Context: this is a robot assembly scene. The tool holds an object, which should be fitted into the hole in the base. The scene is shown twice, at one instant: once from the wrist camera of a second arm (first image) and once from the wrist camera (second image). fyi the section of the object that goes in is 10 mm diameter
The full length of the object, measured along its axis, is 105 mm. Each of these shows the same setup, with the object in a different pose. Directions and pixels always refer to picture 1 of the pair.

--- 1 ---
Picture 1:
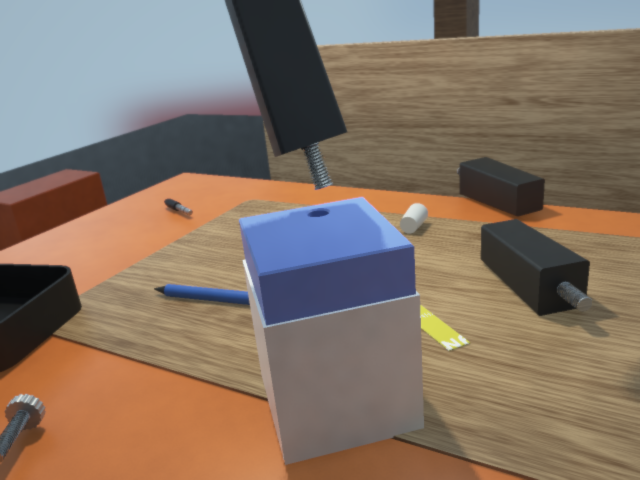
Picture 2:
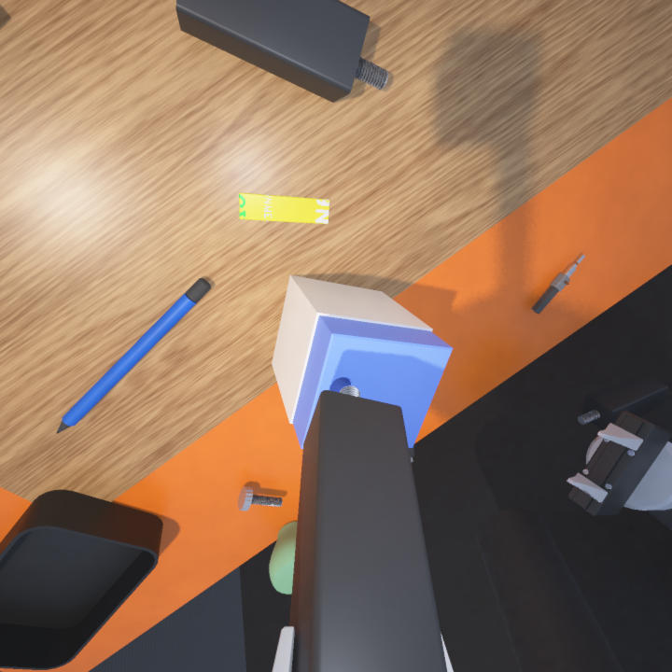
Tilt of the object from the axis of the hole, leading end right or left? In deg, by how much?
Right, 13.0°
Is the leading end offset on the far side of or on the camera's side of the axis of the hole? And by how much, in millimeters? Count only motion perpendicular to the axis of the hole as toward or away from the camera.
Far side, 2.2 mm
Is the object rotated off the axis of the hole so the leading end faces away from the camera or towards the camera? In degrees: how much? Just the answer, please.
Towards, 13.4°
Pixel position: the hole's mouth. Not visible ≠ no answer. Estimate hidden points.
(317, 212)

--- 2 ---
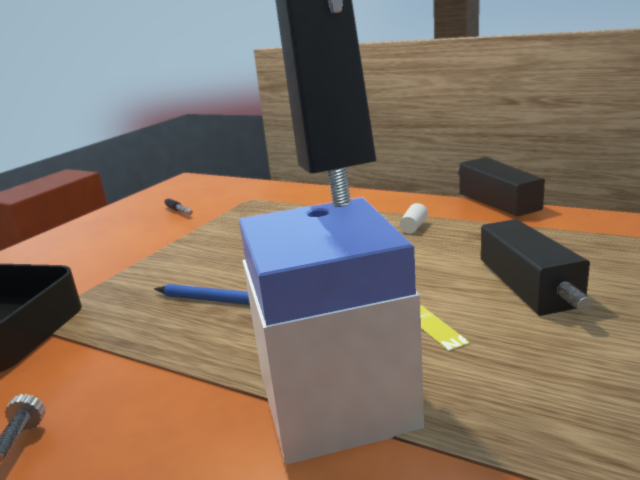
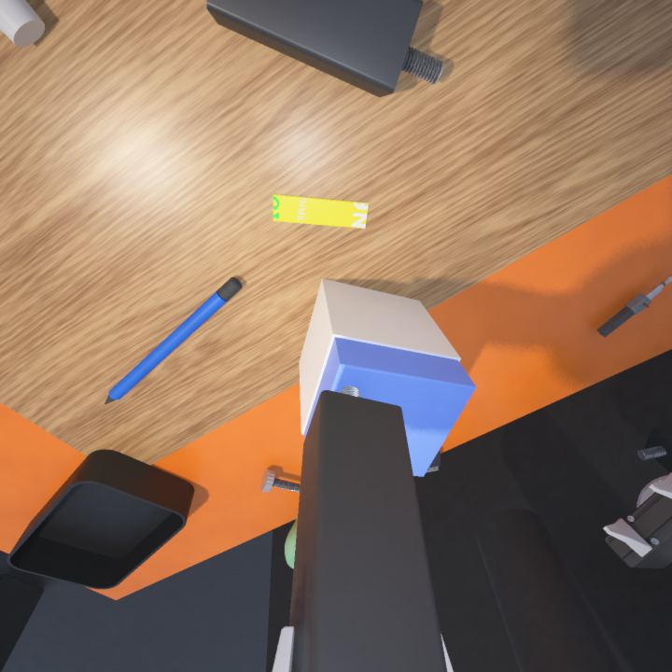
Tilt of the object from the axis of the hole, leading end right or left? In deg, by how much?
Right, 3.2°
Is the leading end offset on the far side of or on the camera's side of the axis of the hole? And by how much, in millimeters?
Far side, 6.6 mm
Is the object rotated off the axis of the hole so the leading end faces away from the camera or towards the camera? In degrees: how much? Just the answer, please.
Towards, 5.7°
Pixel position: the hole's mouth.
(317, 212)

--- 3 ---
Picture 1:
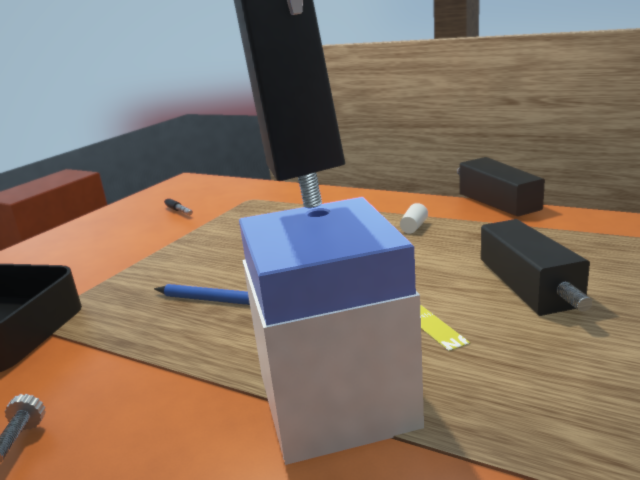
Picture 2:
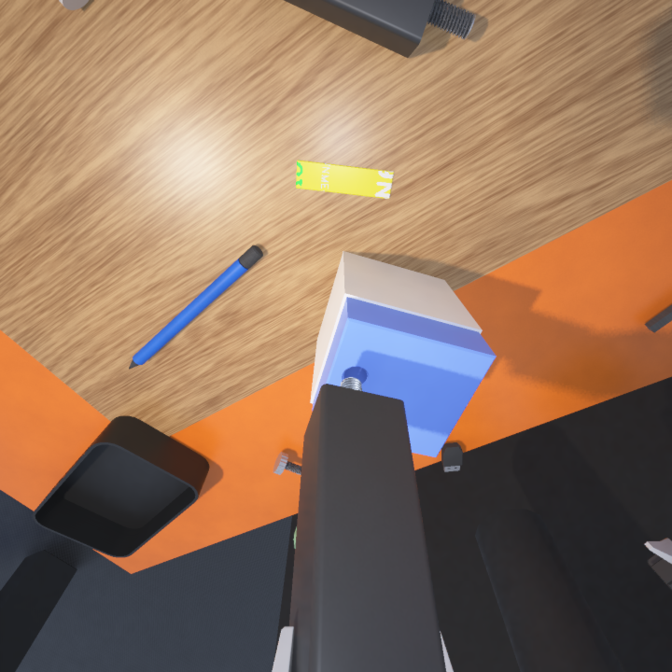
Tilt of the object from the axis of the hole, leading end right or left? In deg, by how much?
Right, 4.9°
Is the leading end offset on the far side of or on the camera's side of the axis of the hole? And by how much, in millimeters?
Far side, 1.4 mm
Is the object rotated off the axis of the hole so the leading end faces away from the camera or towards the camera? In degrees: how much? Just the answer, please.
Away, 2.1°
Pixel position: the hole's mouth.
(317, 212)

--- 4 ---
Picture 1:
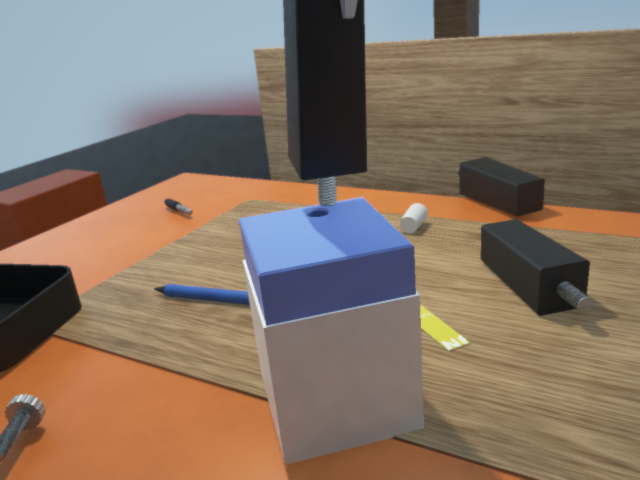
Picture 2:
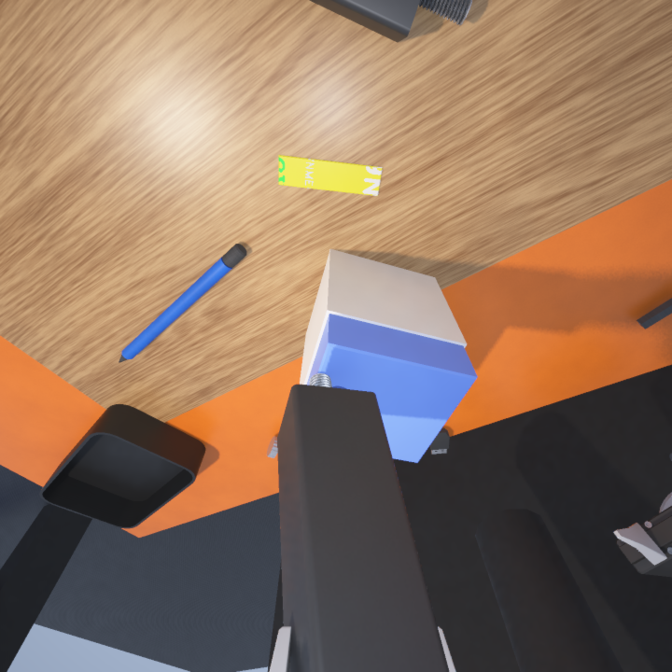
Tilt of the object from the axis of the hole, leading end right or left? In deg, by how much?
Left, 3.5°
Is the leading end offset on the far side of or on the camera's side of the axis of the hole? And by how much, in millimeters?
Far side, 11.8 mm
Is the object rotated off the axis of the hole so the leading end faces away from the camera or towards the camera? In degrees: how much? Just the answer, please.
Away, 7.3°
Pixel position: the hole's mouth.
(317, 212)
